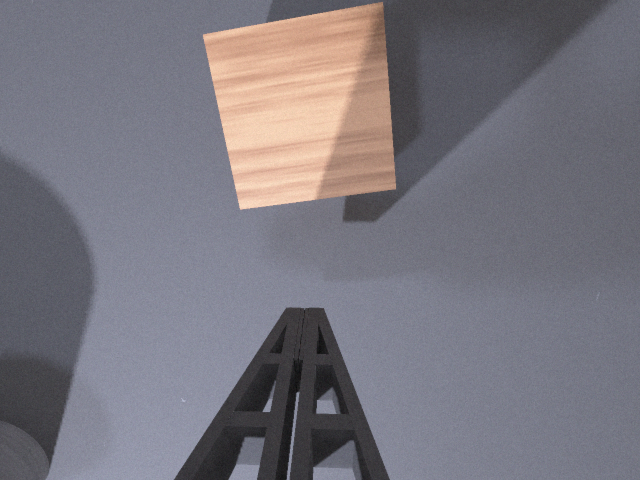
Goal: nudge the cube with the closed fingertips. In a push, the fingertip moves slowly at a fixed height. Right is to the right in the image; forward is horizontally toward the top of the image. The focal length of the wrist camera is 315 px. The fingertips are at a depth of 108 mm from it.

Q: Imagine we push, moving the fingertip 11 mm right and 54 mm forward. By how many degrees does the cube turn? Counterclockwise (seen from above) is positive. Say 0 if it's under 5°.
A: 10

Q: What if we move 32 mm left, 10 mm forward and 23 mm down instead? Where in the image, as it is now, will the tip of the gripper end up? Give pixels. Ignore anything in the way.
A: (233, 269)
